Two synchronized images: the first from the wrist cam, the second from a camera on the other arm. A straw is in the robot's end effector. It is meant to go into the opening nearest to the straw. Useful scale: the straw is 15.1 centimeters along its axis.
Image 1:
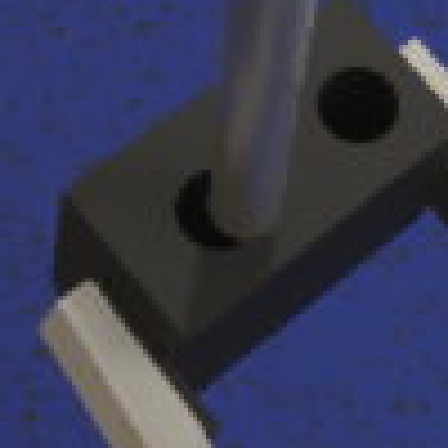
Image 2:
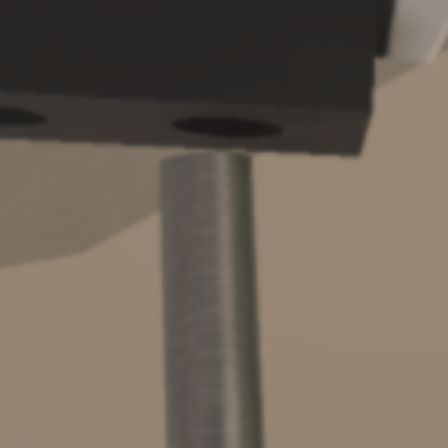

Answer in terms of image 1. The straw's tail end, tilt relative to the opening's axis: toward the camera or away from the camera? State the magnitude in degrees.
Toward, 5.8°
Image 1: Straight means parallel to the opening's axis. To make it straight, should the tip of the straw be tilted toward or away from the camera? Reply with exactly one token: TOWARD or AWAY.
TOWARD
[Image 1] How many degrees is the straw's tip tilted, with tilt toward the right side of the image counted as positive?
2.8°
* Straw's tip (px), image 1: (245, 203)
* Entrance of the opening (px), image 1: (219, 208)
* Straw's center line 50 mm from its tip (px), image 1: (262, 61)
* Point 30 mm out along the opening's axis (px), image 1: (247, 108)
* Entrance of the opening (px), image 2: (227, 127)
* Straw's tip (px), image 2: (205, 160)
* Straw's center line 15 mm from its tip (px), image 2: (211, 333)
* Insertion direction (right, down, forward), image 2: [0.04, -0.95, 0.29]
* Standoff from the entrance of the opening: 3.4 mm
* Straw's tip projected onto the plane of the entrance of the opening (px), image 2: (208, 122)
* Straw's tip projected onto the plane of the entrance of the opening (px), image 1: (242, 214)
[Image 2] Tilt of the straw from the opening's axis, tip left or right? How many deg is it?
Left, 6.2°
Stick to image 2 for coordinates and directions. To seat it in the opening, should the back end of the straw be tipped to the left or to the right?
left
